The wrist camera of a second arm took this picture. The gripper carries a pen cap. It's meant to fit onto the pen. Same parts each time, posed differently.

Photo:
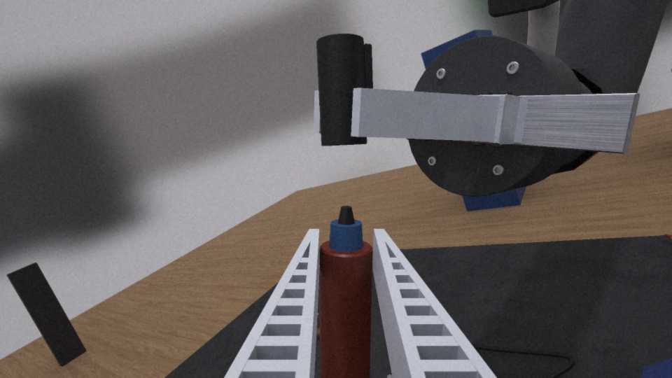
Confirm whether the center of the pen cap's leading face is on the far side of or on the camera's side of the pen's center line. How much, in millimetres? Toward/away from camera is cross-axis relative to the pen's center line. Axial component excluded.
3.3 mm to the far side

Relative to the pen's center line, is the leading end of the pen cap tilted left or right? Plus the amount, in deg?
3° right

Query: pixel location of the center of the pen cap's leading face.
[344, 145]

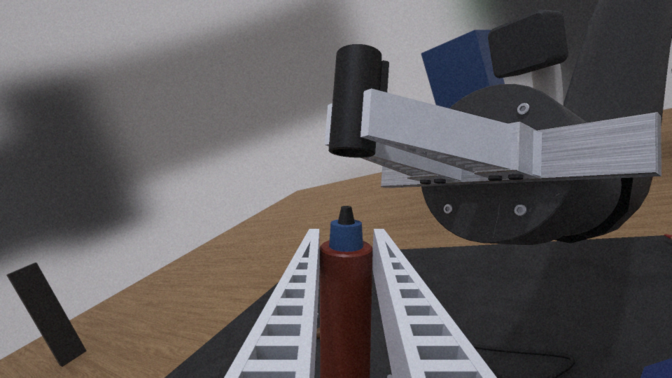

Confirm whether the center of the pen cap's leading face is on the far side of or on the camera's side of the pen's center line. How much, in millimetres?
0.2 mm to the far side

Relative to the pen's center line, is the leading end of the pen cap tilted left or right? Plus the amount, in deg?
4° left

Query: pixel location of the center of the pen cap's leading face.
[351, 153]

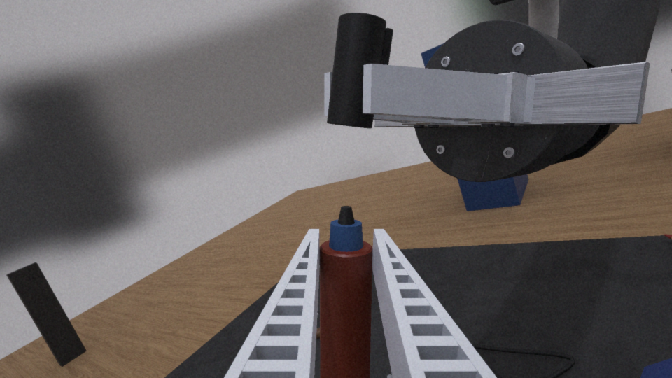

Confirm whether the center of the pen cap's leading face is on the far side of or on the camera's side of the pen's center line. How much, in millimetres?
5.3 mm to the far side

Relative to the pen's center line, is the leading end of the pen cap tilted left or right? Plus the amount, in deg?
7° left

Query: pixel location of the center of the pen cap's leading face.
[349, 126]

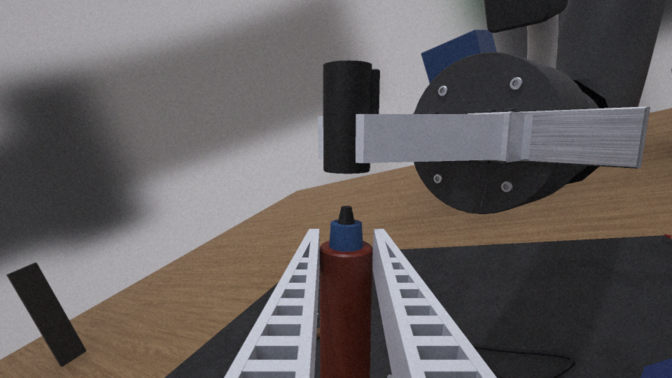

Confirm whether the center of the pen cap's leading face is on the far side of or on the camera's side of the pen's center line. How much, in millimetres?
0.0 mm

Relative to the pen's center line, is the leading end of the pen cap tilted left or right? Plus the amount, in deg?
0°

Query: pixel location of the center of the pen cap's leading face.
[346, 171]

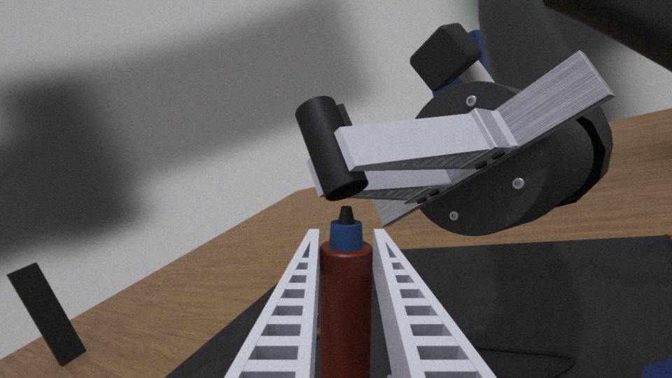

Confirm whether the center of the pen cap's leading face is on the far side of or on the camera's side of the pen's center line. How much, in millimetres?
0.3 mm to the camera's side

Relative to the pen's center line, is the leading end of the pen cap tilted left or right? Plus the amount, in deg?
21° right

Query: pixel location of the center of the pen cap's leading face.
[347, 191]

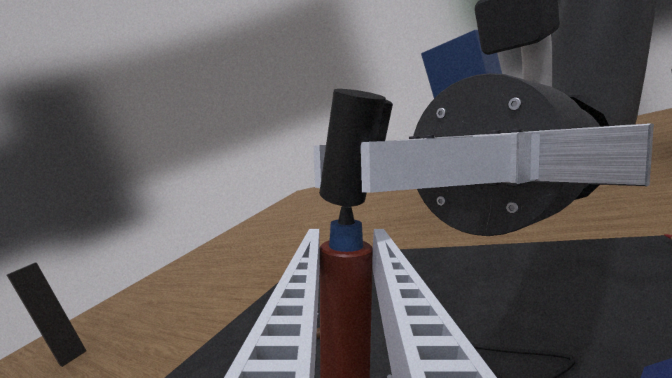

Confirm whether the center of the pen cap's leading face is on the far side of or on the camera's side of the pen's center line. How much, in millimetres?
1.2 mm to the camera's side

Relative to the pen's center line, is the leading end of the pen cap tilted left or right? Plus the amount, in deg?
9° left

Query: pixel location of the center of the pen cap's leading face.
[342, 196]

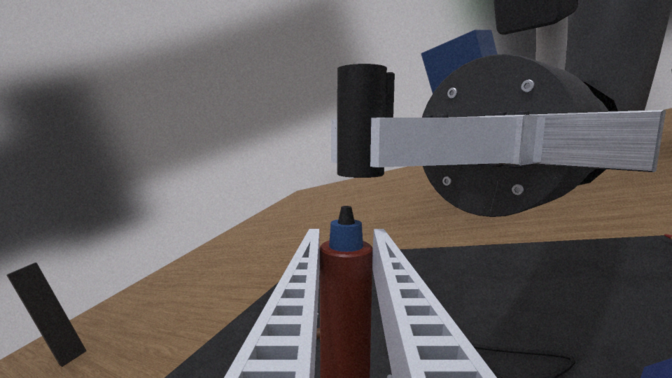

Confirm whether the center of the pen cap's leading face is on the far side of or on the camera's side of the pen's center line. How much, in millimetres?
0.7 mm to the camera's side

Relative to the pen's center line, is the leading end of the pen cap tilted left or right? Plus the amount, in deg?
0°

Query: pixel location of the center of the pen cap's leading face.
[360, 174]

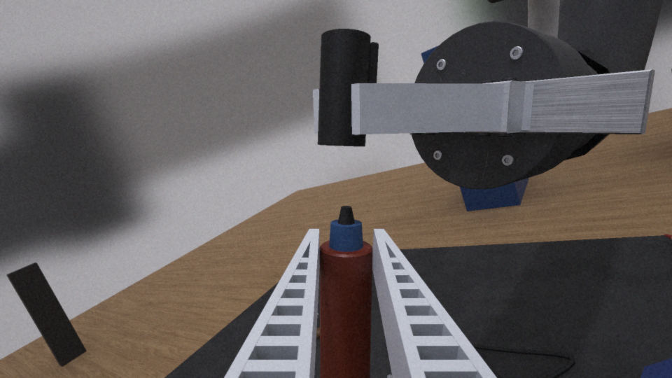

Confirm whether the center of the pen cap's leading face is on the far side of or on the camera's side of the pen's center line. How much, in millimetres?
1.7 mm to the camera's side

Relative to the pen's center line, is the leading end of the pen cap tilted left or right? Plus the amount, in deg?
2° left

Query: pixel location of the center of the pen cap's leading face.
[341, 145]
